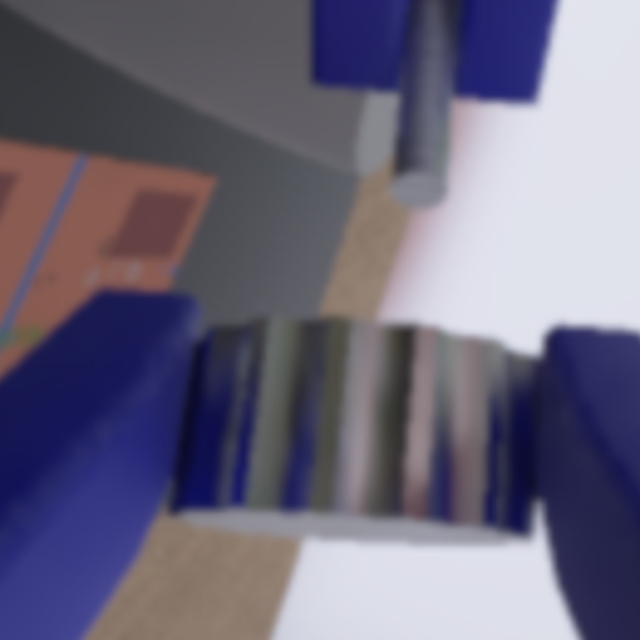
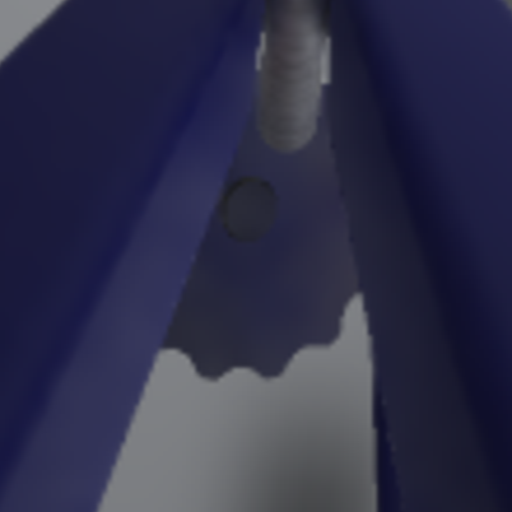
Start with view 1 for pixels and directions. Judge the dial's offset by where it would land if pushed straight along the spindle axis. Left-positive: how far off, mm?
3.3 mm
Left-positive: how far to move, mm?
-3.3 mm
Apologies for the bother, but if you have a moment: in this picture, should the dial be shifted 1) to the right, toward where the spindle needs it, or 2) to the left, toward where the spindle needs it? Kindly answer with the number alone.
1
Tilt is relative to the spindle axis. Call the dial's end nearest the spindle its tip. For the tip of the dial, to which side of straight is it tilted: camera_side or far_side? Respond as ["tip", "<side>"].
["tip", "camera_side"]
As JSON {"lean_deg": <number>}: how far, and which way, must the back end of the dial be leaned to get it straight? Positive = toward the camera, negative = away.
{"lean_deg": 20}
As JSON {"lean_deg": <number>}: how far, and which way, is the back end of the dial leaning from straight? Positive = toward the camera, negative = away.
{"lean_deg": -20}
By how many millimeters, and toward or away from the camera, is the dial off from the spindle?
0.7 mm toward the camera.
